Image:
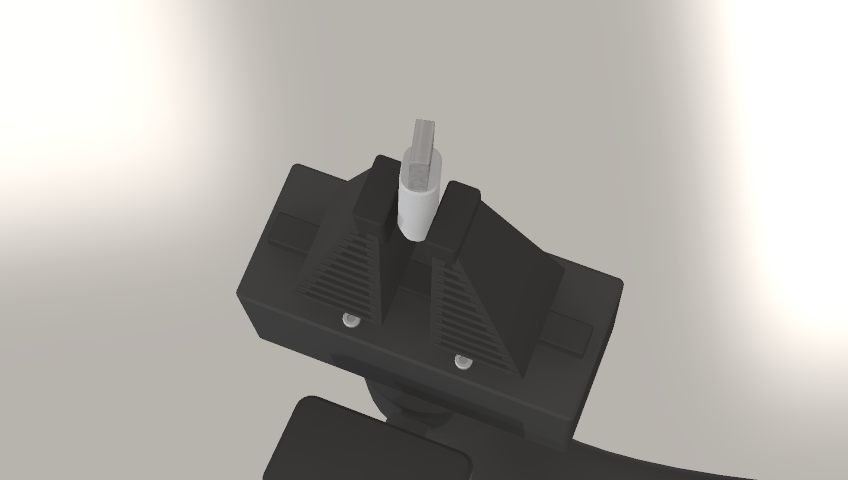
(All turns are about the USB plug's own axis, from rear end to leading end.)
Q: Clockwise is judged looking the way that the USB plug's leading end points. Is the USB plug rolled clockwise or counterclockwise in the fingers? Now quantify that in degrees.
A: clockwise, 14°
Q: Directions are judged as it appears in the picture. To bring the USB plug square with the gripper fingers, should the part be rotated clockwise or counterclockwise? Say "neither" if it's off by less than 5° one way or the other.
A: clockwise
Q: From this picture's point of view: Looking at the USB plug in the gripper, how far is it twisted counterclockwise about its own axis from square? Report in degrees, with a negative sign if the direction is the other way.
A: +14
